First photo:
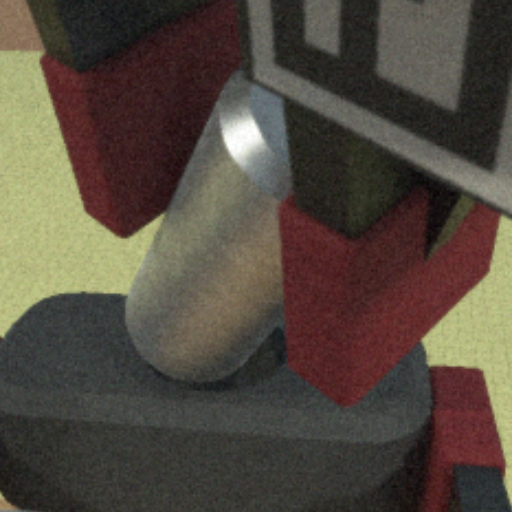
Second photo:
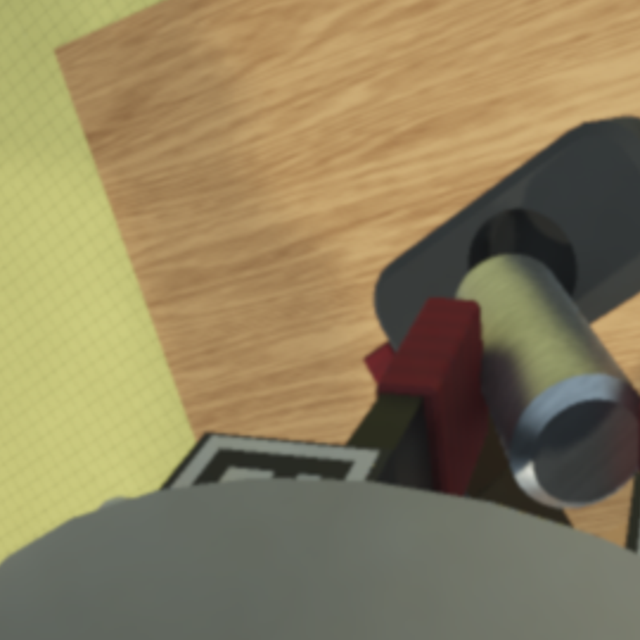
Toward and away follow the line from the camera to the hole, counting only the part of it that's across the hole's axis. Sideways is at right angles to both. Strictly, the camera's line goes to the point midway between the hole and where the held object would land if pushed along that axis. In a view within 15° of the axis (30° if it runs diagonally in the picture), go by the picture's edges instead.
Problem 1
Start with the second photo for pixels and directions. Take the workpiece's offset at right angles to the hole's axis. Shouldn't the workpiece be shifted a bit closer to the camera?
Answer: Yes
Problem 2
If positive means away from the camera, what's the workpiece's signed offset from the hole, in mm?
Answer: +2.3 mm
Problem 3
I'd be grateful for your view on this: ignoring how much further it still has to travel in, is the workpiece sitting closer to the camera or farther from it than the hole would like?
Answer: farther
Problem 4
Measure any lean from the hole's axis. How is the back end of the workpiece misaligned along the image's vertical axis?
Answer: Tilted down
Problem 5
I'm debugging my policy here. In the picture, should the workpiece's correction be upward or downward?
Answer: Upward
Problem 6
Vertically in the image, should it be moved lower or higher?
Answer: Higher
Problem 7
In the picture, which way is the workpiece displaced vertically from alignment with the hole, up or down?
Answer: Down
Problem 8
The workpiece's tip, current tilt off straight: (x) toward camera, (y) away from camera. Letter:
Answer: y
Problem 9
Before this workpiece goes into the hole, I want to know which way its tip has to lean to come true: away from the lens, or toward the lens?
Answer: Toward the lens
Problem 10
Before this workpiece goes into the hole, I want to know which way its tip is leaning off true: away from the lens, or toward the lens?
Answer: Away from the lens
